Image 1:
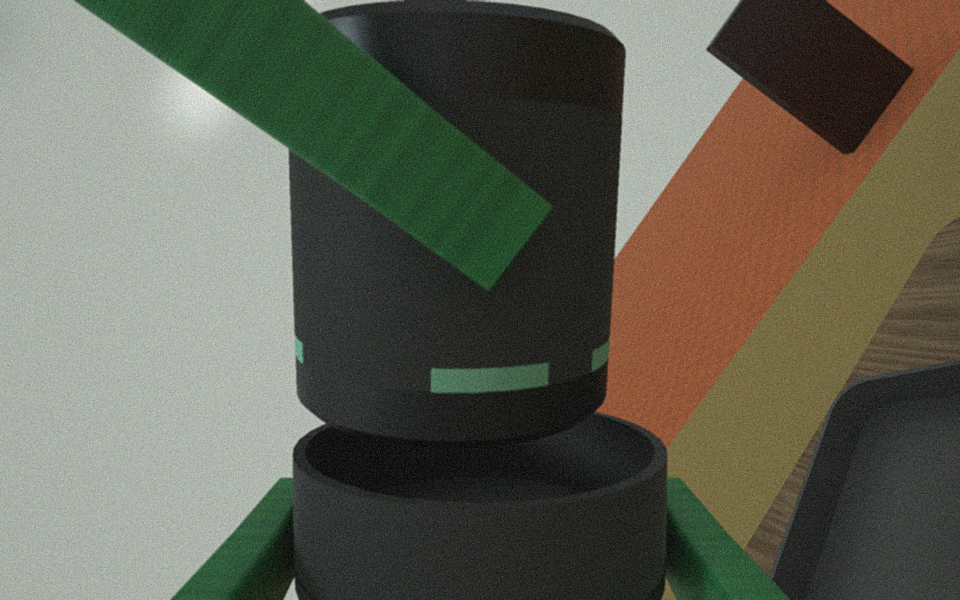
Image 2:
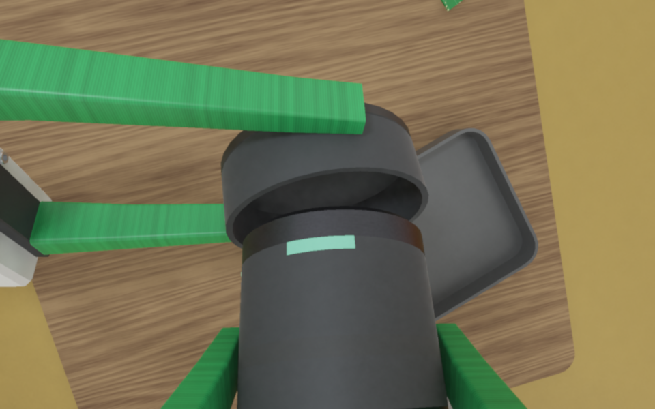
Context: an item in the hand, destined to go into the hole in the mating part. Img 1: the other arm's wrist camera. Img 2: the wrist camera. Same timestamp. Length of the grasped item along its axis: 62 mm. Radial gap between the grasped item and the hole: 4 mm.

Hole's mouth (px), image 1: (480, 439)
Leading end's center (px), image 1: (452, 391)
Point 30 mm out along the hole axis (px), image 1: (480, 281)
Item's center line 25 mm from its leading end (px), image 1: (454, 259)
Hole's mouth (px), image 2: (328, 220)
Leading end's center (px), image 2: (332, 240)
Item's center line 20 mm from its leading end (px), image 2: (335, 302)
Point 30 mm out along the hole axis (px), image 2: (345, 307)
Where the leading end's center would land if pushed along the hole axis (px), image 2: (327, 214)
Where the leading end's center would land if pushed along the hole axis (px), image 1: (453, 440)
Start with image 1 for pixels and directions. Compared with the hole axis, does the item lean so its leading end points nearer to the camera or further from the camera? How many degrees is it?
6.8° further
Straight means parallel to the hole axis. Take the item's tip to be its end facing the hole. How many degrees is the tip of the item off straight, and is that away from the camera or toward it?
6.8°, away from the camera
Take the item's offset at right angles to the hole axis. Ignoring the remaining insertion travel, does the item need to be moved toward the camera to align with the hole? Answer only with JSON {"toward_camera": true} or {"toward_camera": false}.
{"toward_camera": false}
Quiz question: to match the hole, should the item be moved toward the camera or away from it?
Away from it
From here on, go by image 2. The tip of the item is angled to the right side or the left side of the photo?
It is angled to the right side.
